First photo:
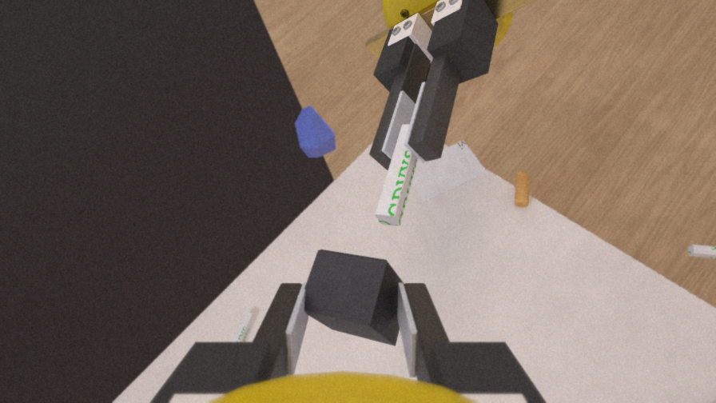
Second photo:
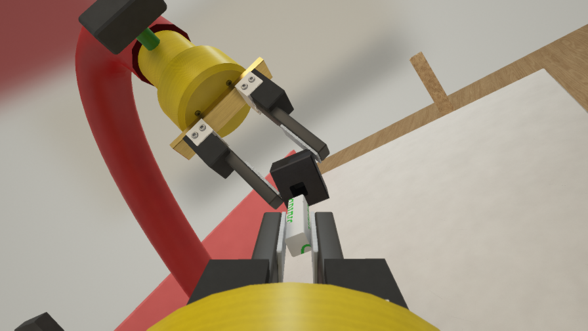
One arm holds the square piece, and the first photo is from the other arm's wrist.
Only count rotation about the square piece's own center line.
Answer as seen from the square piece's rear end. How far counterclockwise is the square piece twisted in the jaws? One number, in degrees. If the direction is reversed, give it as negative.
+22.4
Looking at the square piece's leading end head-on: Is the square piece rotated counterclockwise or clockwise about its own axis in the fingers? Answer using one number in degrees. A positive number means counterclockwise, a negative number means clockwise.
-22.4
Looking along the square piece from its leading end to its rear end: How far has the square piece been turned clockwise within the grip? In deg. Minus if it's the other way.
+22.4
